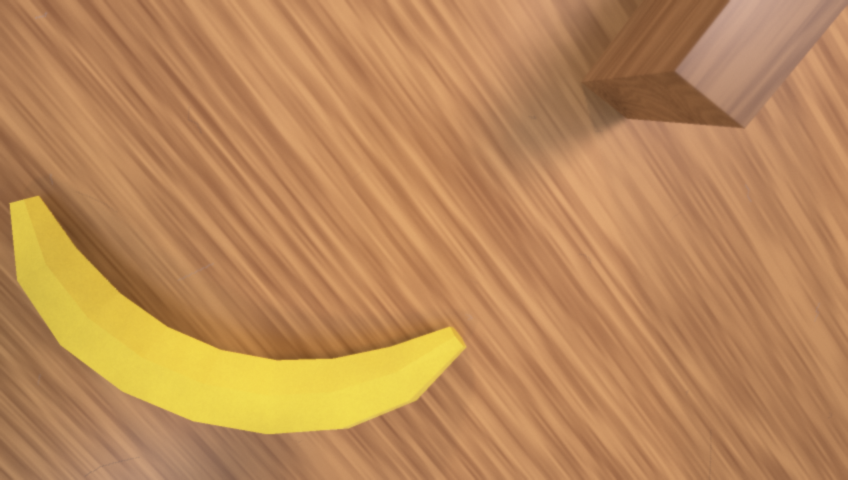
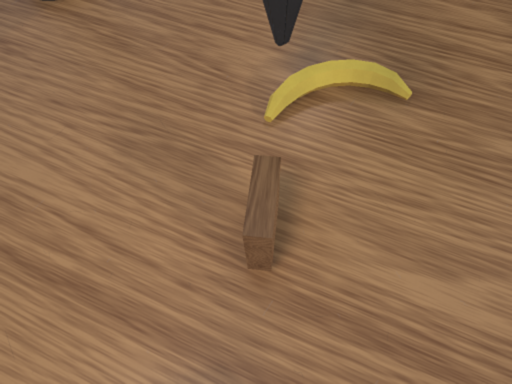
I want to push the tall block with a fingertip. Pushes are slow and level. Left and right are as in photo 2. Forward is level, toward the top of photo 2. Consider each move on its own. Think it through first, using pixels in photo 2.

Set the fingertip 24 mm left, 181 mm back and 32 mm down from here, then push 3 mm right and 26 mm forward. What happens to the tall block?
Center of mass: [263, 216]
Path: [253, 270] to [258, 234]
The line of the push goes through the center of mass.
That leaves almost no lever to turn it.
Answer: It slides along with almost no turn.

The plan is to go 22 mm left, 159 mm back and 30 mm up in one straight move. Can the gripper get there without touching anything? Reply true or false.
Path of the gripper's tip: [282, 43] to [253, 198]
Height above the table: 89 mm to 119 mm
Nothing is in the way.
Answer: true
